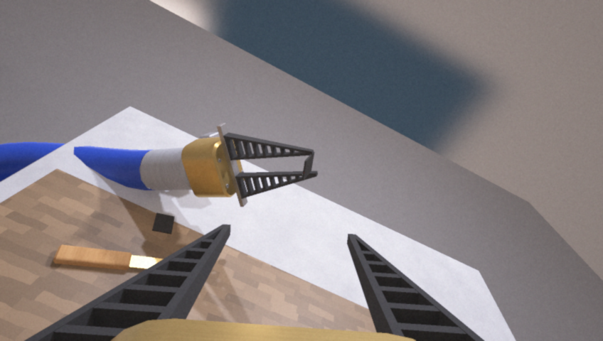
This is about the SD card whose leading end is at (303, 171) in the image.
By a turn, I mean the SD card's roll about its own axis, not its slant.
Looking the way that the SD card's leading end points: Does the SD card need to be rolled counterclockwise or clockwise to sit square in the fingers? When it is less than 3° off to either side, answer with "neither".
clockwise

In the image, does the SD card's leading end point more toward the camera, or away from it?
toward

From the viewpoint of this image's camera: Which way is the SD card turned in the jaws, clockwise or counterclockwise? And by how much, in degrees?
clockwise, 18°
